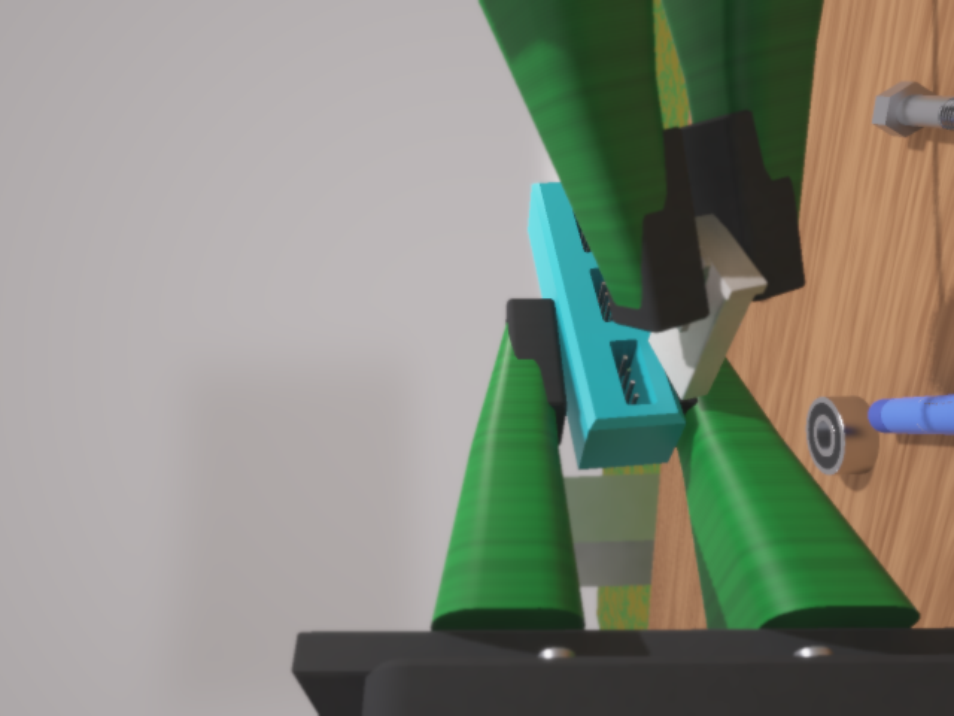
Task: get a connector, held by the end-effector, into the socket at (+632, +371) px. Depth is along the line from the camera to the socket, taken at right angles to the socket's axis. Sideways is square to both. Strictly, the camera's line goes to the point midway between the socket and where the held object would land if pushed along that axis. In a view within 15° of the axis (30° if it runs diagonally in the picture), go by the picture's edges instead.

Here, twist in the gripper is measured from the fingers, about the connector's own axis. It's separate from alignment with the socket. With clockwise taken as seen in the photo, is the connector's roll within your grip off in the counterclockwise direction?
No
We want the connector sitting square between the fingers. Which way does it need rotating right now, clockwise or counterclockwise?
It needs rotating counterclockwise, by 6°.
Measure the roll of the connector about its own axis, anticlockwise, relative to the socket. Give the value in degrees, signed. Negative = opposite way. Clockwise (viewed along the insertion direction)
+10
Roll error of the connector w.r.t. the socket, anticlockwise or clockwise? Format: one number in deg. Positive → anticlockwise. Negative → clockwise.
+10
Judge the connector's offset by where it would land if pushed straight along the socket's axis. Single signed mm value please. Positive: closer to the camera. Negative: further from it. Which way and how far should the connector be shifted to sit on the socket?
4.3
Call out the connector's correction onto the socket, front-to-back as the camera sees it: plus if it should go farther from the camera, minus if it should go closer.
-4.3 mm
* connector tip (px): (677, 366)
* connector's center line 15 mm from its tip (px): (697, 314)
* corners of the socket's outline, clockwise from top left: (608, 340), (637, 338), (657, 403), (626, 405)
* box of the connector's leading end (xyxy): [647, 334, 708, 401]
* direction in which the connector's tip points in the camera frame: [-0.01, 0.62, 0.79]
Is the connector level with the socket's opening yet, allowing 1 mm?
yes
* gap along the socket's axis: 0.1 mm
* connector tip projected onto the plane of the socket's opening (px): (676, 367)
